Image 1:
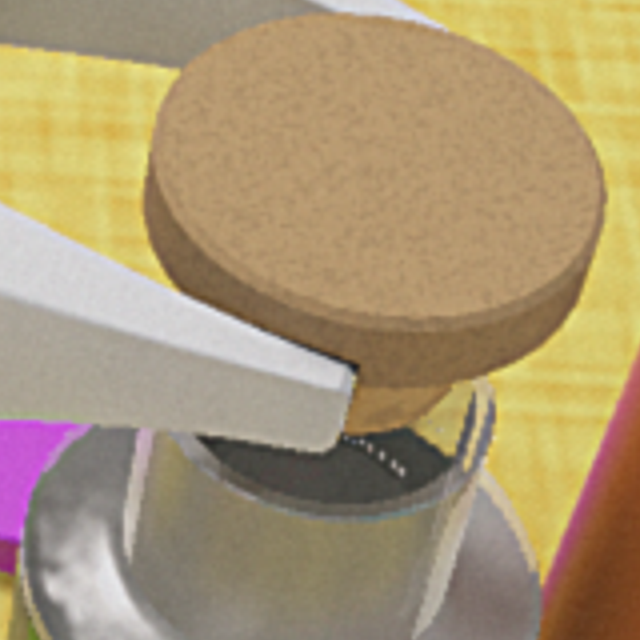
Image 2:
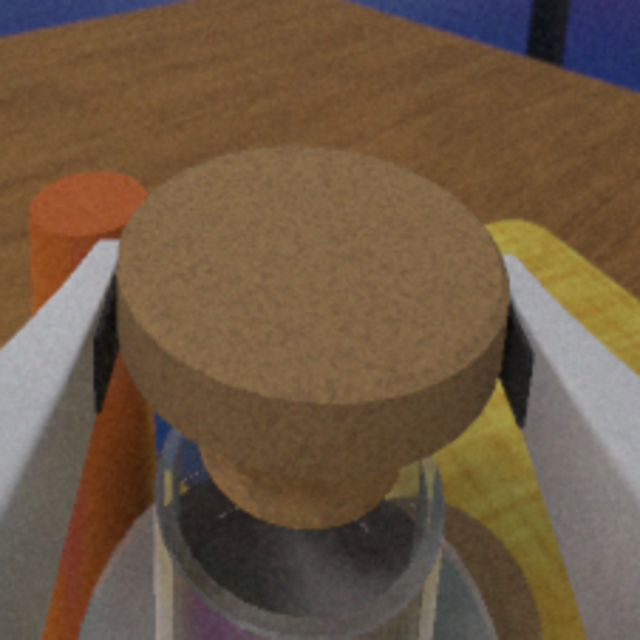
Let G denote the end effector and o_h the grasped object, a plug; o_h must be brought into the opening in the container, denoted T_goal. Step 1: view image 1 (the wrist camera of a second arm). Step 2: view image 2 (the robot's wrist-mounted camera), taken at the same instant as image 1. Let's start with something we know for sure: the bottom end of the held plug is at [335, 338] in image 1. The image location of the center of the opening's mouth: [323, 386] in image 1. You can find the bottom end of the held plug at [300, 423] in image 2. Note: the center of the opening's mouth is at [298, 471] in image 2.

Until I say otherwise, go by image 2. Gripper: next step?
It's lined up and straight, so push it straight in.
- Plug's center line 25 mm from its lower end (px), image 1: [375, 175]
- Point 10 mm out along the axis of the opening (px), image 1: [338, 324]
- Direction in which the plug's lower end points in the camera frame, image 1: [-0.03, 0.70, 0.71]
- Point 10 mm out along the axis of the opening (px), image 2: [301, 409]
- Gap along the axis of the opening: 7.7 mm
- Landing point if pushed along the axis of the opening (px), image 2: [298, 471]
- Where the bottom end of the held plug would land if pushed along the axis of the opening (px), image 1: [323, 385]
